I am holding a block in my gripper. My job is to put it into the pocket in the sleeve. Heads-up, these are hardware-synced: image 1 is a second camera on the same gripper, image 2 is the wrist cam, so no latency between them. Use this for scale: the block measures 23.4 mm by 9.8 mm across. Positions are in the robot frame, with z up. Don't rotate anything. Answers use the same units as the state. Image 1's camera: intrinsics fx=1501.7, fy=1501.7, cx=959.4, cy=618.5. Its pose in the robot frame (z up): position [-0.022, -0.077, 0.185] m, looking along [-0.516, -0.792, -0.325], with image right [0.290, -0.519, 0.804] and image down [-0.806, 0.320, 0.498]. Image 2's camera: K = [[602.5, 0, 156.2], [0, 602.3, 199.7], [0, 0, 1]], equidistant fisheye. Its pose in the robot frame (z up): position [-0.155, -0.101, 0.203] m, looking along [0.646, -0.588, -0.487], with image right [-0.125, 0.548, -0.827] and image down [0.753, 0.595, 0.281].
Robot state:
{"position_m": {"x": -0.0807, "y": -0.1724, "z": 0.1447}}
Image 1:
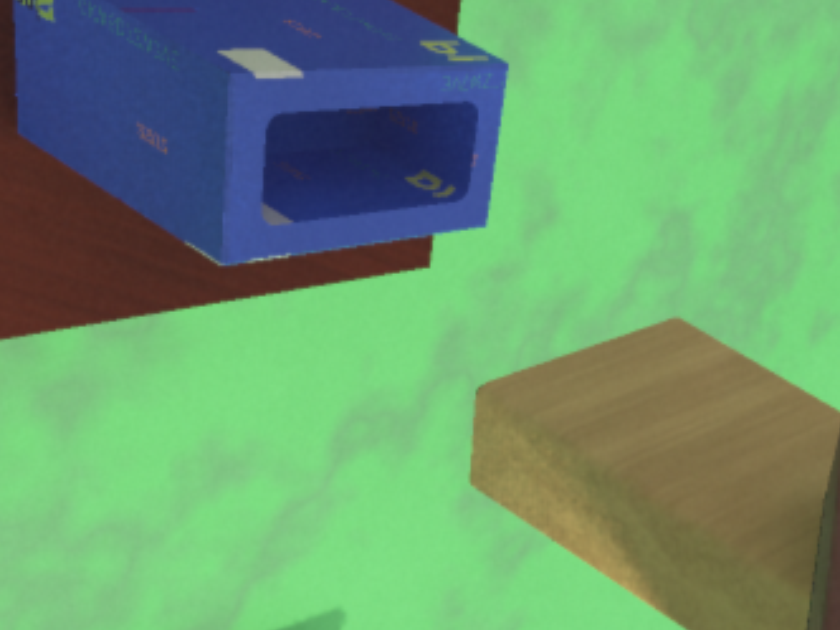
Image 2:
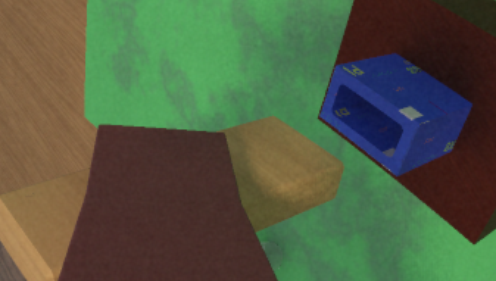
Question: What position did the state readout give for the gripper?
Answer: {"x": -0.0807, "y": -0.1724, "z": 0.1447}
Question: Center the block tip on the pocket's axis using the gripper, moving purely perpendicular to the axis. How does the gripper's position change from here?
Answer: {"x": 0.0046, "y": -0.0090, "z": 0.0000}
